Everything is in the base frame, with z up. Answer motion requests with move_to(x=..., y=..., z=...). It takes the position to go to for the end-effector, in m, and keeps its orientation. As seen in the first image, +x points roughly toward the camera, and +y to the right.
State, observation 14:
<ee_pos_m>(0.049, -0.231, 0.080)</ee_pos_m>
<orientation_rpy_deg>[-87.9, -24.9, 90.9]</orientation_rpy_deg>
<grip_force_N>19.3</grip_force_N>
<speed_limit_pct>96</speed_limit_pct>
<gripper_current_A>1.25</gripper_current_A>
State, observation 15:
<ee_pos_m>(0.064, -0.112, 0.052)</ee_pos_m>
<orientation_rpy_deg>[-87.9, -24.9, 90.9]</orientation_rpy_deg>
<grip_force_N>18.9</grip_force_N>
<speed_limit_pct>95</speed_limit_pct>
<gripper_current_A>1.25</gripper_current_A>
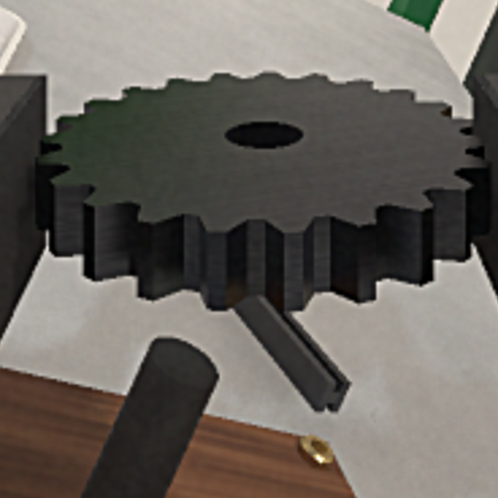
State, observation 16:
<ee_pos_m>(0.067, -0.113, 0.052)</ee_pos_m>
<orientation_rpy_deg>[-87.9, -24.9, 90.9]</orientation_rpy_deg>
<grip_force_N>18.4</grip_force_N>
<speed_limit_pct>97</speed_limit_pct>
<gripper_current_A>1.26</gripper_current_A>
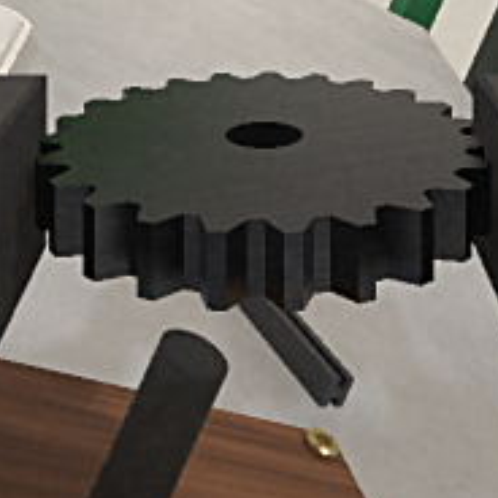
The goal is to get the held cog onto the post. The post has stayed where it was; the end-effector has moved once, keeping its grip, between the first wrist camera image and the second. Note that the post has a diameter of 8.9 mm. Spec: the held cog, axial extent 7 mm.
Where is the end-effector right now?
(0.067, -0.113, 0.052)

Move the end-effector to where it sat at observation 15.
move_to(x=0.064, y=-0.112, z=0.052)

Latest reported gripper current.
1.26 A
